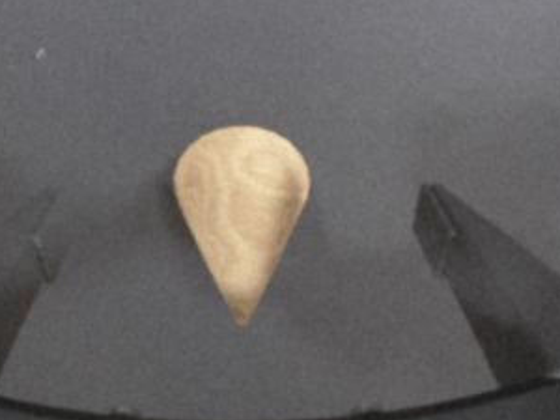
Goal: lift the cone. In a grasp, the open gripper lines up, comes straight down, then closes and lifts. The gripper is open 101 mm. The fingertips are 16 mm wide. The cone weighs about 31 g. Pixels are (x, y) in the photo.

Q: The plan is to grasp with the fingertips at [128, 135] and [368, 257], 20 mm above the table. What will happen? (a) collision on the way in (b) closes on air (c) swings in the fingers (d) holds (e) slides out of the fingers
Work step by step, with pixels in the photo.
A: Way in: clear.
The fingers overlap it by 48 mm from their tips.
Width at the pads: 37 mm
Once gripped, the pads press on it about 20° from head-on.
Weight: about 31 g
Center of mass: [241, 214], 7 mm horizontally from the middle of where it's gripped
The pads can hold that.
Answer: d
